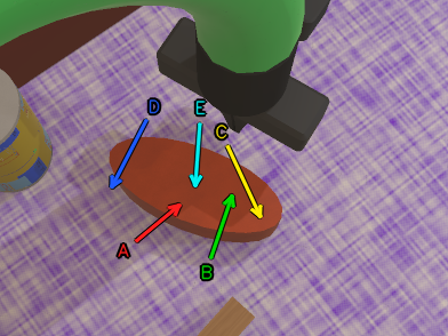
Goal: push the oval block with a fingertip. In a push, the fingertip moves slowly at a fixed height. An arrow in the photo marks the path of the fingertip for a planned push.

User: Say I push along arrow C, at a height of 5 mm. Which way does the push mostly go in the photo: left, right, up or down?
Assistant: down

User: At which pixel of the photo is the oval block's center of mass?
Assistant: (195, 190)

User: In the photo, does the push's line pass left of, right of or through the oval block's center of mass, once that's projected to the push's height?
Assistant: Right of it

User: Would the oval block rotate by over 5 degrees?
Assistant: Yes
